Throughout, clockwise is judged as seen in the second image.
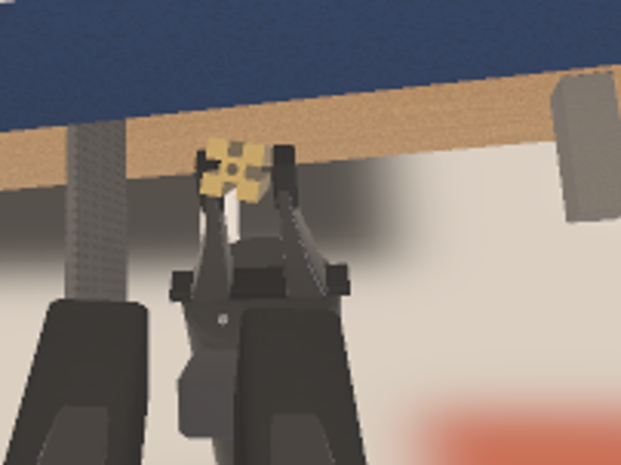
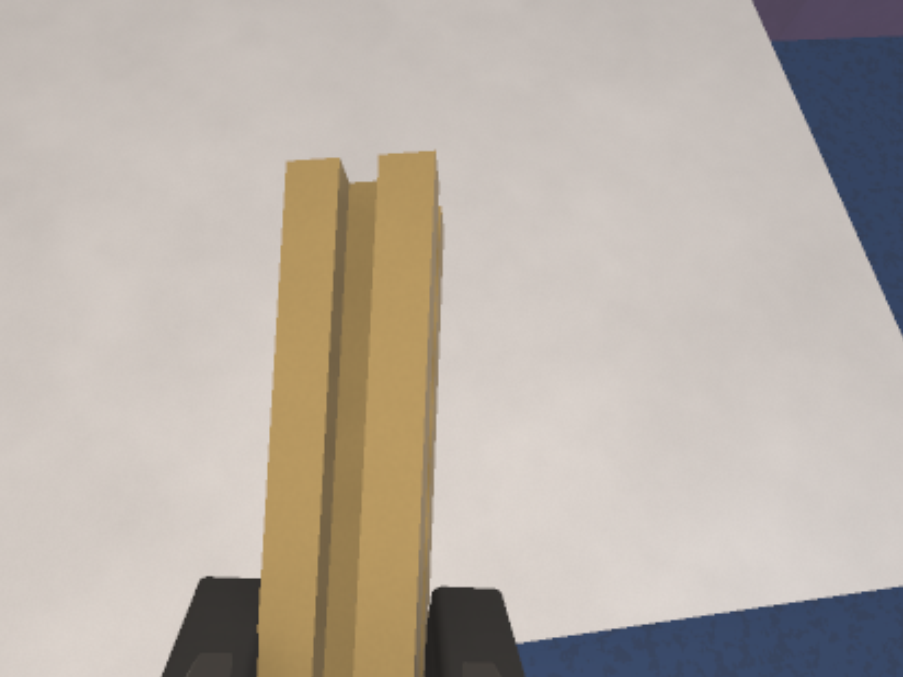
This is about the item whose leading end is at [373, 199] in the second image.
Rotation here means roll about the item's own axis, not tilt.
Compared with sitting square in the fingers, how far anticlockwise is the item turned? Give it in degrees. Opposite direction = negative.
12
